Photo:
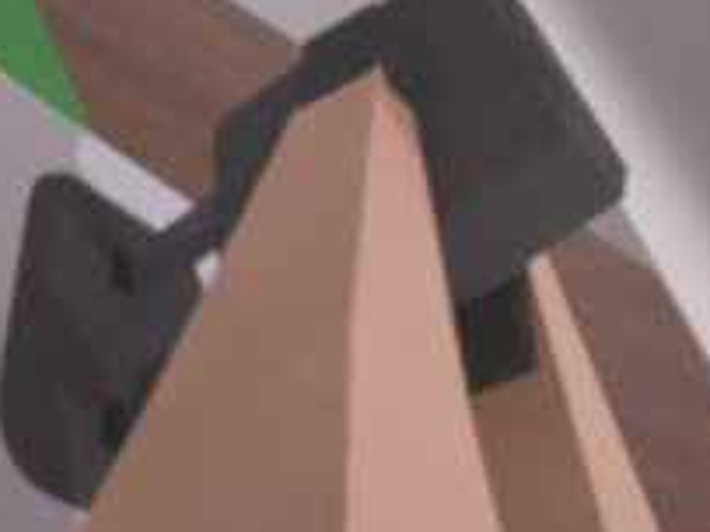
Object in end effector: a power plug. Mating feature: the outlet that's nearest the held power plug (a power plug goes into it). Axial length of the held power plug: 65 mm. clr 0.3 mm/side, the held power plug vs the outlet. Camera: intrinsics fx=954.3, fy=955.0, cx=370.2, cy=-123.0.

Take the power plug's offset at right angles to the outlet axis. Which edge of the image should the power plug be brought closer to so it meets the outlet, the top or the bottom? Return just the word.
top
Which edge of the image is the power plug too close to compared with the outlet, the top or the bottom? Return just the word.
bottom
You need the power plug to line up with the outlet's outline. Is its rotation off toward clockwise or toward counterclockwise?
It's off toward clockwise.
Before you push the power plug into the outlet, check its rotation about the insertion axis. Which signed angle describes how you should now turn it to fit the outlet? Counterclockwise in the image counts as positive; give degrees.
+5°
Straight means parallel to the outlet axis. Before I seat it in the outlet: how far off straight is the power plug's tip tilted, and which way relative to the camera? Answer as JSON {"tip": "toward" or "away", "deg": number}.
{"tip": "toward", "deg": 4}
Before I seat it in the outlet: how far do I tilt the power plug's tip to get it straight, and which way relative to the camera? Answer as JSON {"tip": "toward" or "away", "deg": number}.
{"tip": "away", "deg": 4}
